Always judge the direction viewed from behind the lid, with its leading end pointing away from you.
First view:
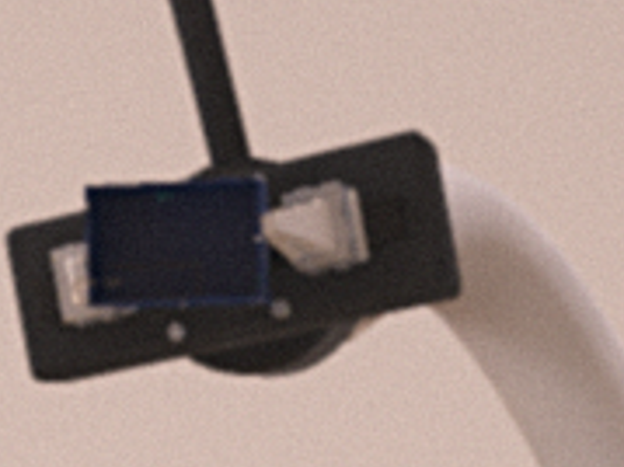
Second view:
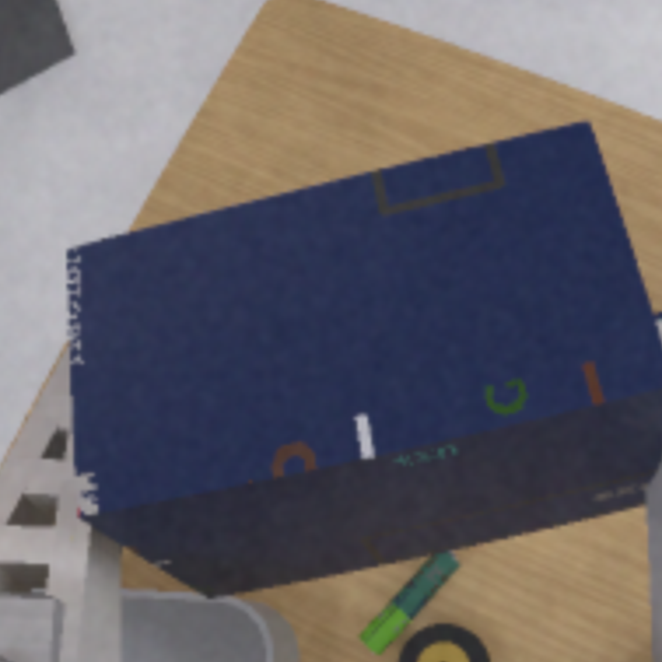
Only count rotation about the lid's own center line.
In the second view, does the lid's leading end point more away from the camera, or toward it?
away
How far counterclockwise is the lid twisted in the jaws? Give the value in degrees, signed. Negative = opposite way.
10
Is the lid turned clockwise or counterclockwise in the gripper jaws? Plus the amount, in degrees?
counterclockwise, 10°
